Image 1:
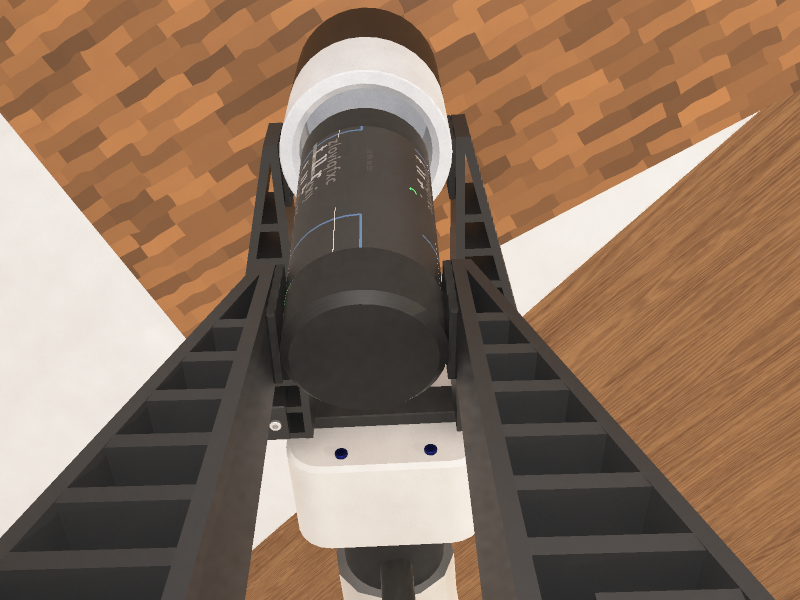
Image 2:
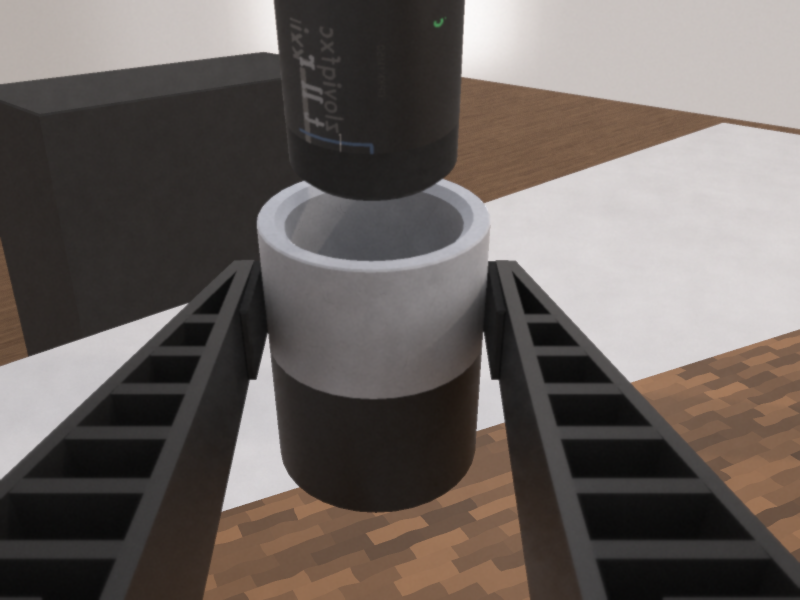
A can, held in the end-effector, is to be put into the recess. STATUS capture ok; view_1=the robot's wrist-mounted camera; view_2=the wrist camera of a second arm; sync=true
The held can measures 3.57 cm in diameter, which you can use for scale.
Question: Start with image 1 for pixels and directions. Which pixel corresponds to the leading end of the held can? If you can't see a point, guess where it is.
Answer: x=365, y=162
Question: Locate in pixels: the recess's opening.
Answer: x=366, y=155
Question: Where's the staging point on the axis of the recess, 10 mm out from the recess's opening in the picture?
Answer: x=365, y=170
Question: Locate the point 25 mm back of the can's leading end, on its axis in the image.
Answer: x=364, y=214
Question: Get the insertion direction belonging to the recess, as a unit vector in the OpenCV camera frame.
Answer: [-0.03, -0.58, 0.82]
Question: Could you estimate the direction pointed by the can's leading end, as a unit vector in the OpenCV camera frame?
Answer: [-0.03, -0.68, 0.74]
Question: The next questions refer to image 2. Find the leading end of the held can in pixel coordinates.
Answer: x=373, y=162
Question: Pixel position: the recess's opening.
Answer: x=374, y=213
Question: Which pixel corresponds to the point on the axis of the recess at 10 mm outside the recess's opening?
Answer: x=373, y=170
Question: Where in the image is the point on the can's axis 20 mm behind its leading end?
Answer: x=371, y=72
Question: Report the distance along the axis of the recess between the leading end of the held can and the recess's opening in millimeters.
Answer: 10.8 mm
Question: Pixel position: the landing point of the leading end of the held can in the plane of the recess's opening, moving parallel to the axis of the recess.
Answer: x=374, y=207
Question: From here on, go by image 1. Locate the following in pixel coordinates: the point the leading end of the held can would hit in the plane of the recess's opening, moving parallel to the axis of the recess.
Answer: x=365, y=146
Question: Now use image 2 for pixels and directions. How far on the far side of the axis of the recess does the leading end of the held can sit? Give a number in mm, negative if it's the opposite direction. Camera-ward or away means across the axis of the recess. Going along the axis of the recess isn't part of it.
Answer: 2.9
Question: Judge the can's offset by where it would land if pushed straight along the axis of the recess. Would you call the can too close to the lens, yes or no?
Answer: No
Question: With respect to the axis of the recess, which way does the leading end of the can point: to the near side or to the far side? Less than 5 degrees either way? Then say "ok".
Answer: far side
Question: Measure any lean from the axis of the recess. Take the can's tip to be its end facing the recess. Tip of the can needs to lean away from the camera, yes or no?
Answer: No
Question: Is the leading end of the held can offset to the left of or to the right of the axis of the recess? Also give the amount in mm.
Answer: 0.1 mm right
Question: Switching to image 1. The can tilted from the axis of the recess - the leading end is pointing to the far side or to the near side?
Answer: near side
